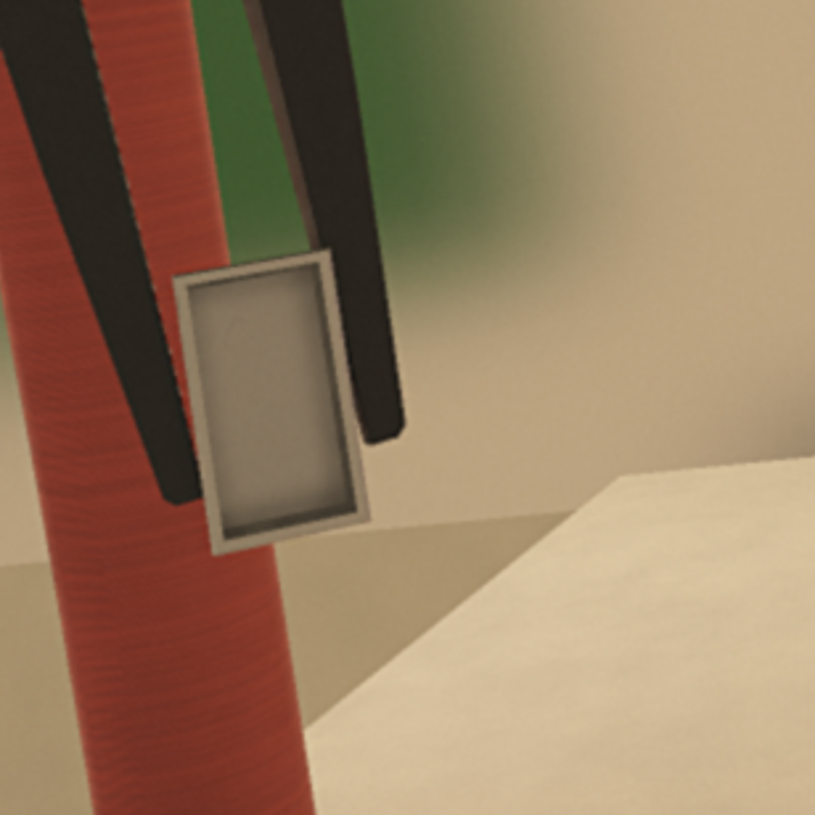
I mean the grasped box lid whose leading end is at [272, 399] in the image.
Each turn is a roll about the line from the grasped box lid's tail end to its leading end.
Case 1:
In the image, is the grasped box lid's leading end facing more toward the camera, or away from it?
Toward

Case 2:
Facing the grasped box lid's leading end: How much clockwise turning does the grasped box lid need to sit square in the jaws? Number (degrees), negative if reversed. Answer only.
-6

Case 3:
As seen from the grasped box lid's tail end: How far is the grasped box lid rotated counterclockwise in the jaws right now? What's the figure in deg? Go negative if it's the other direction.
6
